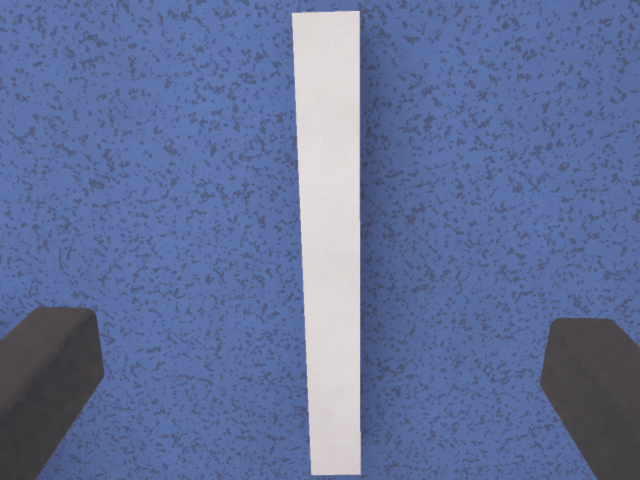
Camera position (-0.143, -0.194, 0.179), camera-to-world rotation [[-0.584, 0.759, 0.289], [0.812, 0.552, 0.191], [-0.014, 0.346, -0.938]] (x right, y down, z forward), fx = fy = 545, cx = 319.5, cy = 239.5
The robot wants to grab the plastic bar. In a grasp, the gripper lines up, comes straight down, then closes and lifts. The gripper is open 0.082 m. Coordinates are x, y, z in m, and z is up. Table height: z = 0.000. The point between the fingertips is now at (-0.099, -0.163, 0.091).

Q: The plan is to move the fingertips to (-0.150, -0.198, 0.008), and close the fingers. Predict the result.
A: It's held firmly, and lifts cleanly.

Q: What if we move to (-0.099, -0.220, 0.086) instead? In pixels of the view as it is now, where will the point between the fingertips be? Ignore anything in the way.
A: (59, 165)

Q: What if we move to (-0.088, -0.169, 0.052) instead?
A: (281, 285)
